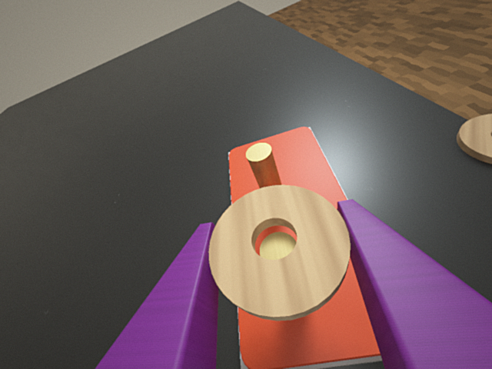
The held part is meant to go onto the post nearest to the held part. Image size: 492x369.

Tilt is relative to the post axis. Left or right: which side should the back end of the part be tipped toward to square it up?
Left

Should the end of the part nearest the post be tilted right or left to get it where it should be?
right

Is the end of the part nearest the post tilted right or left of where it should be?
left

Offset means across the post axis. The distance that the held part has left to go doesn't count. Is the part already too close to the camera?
No

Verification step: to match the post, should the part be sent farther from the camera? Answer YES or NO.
NO

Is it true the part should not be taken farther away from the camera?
Yes
